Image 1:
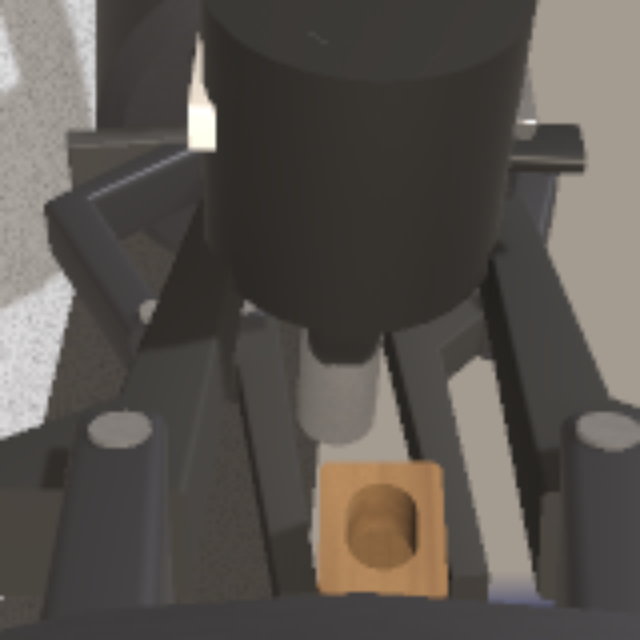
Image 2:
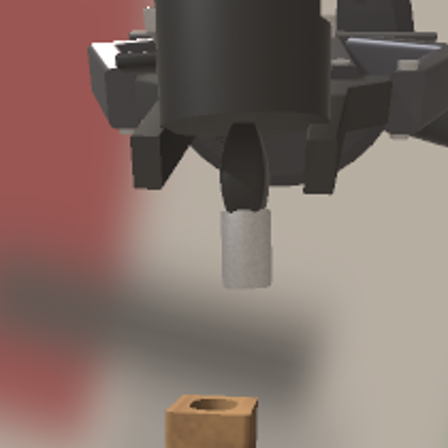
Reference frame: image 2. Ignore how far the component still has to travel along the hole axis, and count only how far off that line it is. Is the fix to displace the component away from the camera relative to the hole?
Yes
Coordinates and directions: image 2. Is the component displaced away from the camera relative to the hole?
No
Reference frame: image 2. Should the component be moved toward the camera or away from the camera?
away from the camera
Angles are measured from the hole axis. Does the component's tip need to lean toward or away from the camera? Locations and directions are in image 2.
It needs to lean toward the camera.
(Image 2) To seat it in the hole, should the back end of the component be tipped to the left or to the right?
right
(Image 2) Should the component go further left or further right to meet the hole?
left
